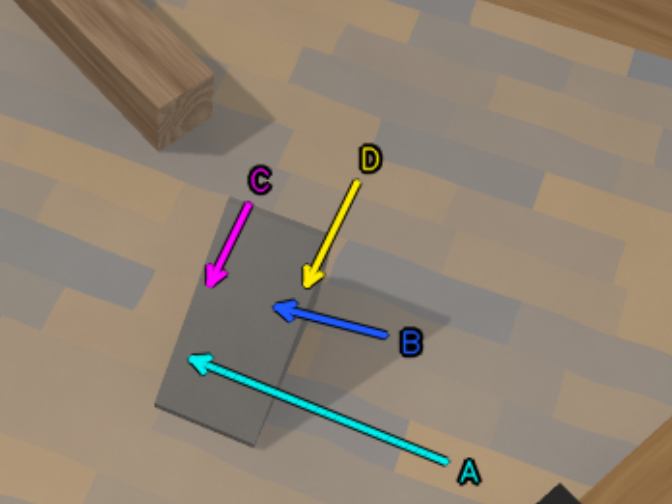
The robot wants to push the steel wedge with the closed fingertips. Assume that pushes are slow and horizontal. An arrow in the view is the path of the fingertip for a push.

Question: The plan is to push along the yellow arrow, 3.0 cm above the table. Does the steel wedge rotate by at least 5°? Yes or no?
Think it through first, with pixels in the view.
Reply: The push goes from (356, 182) to (307, 284).
In the view, it goes mostly down.
The center of mass is at (250, 312). Projected to the push's height, it's at (254, 283).
The push's line passes right of the center of mass.
Pushing down, right of the center of mass, turns it clockwise.
Answer: Yes
